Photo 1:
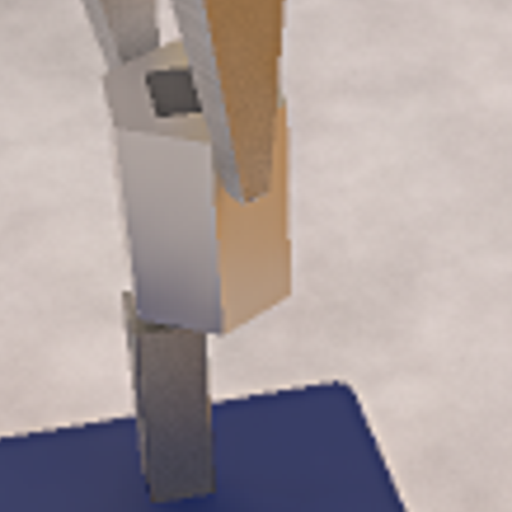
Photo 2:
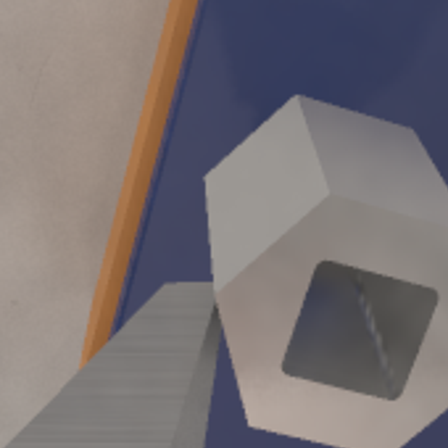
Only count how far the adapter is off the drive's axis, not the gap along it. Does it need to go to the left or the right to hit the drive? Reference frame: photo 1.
left
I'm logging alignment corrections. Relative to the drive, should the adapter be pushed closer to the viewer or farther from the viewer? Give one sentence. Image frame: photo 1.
It should be pushed closer to the viewer.
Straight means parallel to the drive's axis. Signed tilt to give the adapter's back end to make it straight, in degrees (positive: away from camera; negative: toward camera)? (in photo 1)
+2°
